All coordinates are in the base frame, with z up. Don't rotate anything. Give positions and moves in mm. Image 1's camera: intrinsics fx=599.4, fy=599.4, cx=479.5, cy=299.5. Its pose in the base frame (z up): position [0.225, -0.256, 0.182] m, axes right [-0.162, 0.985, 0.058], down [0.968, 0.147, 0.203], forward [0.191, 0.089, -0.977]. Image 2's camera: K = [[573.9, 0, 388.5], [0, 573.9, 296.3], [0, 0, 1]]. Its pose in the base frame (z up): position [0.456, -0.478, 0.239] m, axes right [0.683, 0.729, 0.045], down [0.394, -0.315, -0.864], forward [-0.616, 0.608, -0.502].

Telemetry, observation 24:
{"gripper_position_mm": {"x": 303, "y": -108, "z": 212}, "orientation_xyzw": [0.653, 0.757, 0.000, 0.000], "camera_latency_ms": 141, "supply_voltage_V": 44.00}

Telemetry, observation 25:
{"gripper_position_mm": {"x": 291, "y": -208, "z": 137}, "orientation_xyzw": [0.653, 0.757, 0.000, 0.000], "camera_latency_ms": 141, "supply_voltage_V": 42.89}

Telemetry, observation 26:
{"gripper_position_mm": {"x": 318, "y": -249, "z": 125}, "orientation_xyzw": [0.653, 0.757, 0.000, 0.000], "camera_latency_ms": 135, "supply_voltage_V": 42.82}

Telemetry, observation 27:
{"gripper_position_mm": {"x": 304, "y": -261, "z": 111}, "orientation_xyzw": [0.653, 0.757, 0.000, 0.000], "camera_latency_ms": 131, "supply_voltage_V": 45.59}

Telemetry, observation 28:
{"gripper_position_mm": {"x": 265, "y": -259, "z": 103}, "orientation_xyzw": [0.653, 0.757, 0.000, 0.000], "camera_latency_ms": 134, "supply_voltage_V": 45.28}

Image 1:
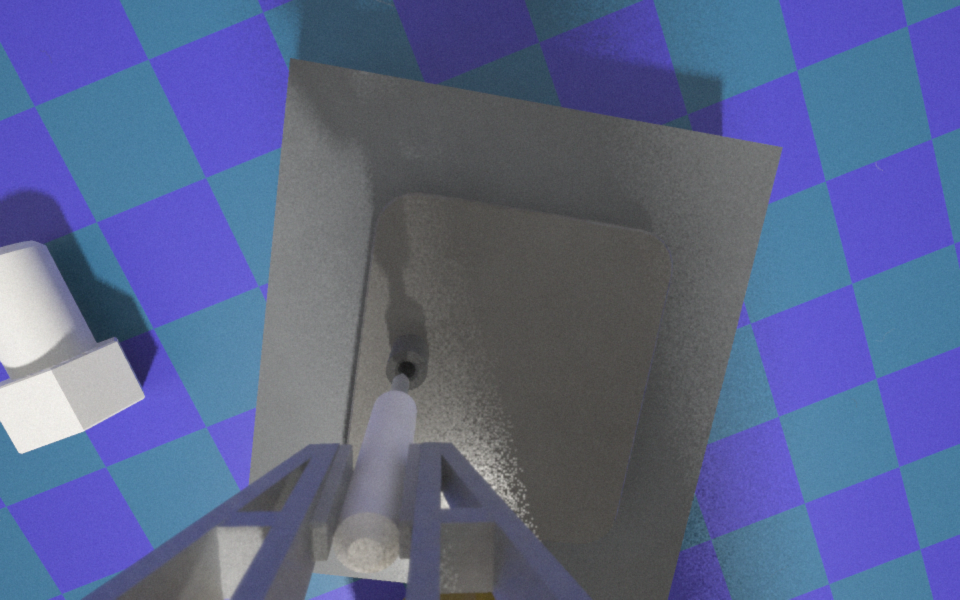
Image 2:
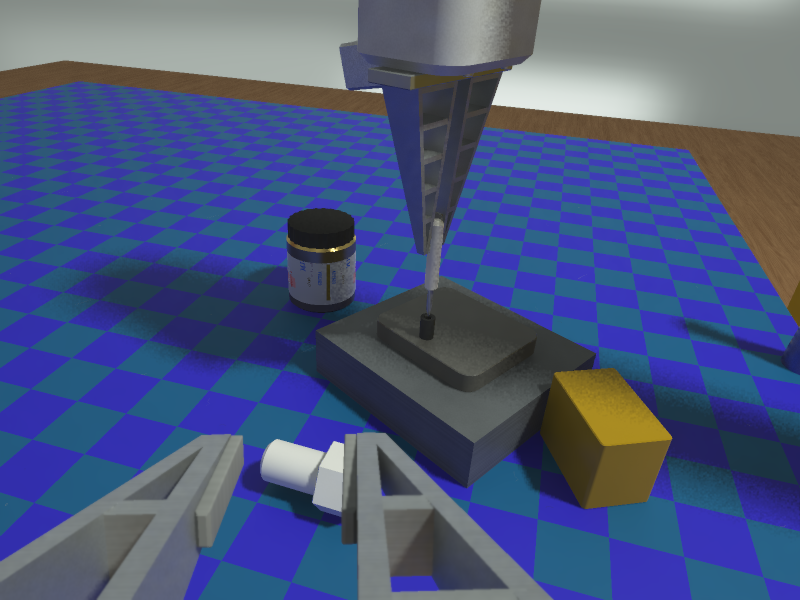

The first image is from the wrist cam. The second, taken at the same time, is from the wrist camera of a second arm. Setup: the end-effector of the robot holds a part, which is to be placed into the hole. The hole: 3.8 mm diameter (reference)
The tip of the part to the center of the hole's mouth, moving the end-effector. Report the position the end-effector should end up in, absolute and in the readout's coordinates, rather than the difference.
{"x": 264, "y": -258, "z": 102}
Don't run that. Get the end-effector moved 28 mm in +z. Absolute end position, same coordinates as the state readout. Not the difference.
{"x": 265, "y": -259, "z": 131}
